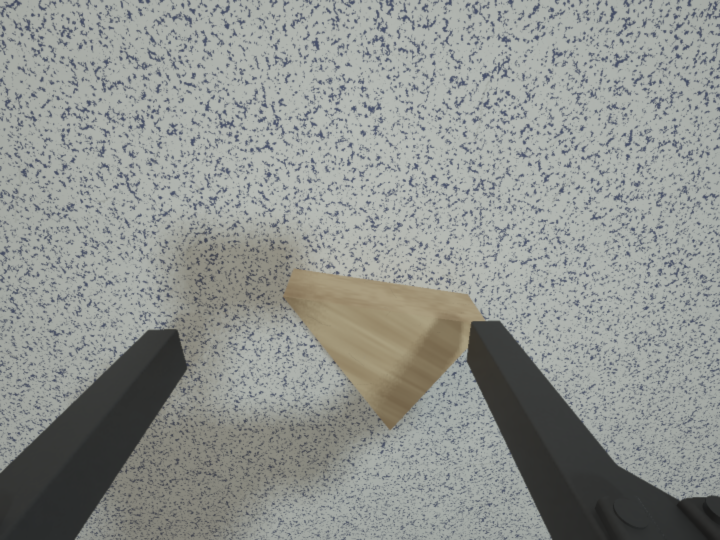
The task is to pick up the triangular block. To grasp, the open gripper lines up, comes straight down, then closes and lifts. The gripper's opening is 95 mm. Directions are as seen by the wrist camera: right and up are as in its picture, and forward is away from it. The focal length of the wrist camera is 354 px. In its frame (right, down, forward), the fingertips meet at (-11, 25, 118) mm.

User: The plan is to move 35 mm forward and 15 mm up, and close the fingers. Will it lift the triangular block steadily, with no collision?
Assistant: No
